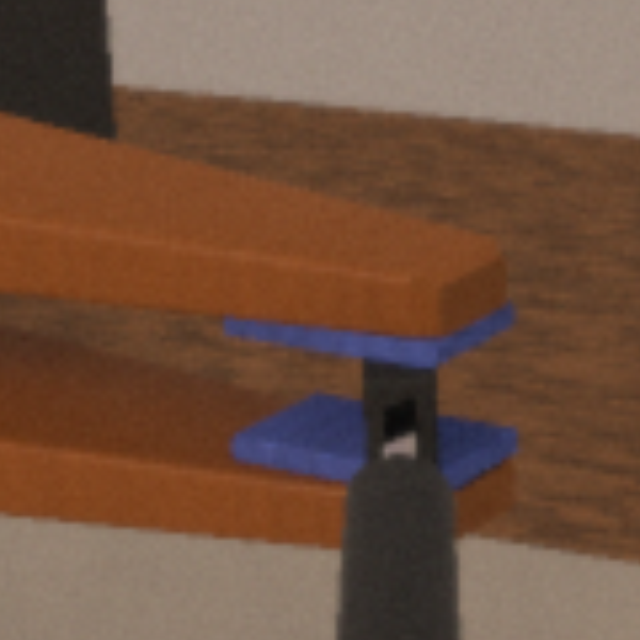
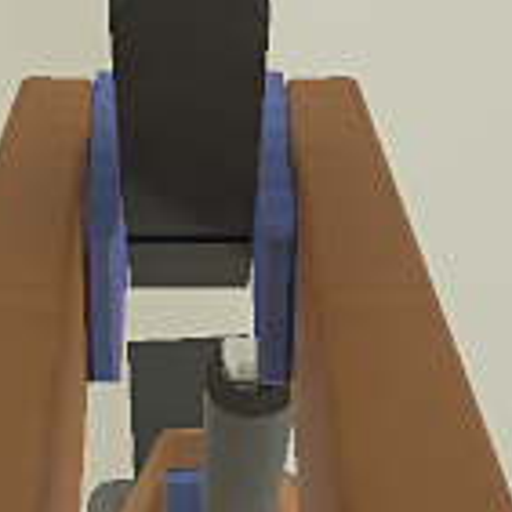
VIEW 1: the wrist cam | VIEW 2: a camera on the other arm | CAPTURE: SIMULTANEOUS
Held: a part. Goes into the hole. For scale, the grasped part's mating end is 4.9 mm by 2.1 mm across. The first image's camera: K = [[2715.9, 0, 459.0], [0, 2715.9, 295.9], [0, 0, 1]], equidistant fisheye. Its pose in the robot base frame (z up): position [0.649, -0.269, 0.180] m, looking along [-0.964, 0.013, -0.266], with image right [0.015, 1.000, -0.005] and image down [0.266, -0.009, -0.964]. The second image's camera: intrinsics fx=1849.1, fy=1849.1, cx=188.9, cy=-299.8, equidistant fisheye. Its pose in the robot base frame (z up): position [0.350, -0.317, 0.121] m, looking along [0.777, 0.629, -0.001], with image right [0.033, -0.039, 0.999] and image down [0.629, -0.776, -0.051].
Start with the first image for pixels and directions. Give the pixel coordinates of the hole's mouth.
[401, 433]

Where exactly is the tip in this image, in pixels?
[400, 468]

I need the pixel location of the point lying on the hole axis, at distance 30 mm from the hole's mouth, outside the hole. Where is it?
[398, 603]

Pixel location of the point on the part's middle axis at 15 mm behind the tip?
[399, 561]

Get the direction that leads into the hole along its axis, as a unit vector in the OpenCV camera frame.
[-0.02, -0.30, 0.95]

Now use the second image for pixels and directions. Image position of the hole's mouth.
[189, 255]

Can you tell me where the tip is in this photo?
[255, 348]

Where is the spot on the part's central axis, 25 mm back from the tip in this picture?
[246, 437]

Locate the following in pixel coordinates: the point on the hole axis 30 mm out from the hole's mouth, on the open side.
[189, 389]

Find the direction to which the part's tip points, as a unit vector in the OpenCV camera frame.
[0.00, -0.63, -0.78]

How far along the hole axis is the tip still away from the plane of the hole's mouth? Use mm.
20.5 mm

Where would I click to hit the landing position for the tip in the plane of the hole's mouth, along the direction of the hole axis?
[265, 250]

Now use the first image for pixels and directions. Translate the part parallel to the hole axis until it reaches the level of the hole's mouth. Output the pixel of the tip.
[402, 364]

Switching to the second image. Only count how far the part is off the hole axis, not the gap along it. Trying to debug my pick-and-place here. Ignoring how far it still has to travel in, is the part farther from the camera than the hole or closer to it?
Farther

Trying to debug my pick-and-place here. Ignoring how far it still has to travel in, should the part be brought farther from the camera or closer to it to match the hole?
Closer

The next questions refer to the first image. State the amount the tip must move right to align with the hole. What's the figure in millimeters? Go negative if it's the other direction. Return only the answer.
0.0
